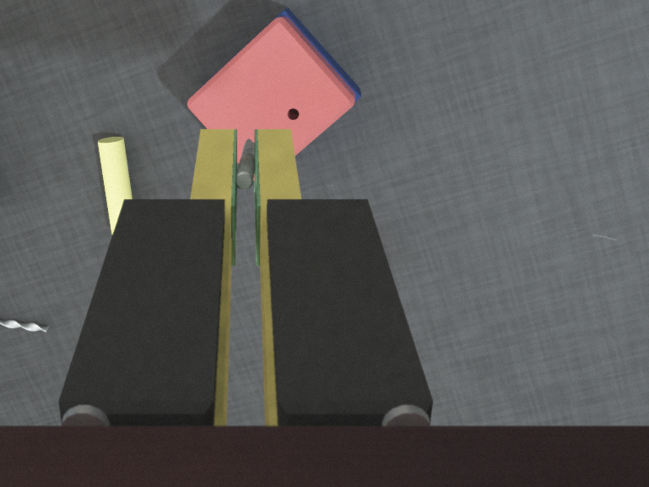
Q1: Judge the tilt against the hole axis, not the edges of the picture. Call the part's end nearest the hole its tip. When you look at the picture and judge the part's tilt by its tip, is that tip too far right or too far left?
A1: The tip is too far left.
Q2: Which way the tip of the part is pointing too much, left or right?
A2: It points too much to the left.
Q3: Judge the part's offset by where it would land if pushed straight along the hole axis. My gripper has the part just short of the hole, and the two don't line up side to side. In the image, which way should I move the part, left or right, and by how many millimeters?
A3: Right, 5.4 mm
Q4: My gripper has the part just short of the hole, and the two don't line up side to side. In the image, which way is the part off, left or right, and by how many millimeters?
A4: Left, 5.4 mm
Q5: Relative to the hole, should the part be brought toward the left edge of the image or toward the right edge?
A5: It should be brought toward the right edge.
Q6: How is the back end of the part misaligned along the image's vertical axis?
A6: Tilted up
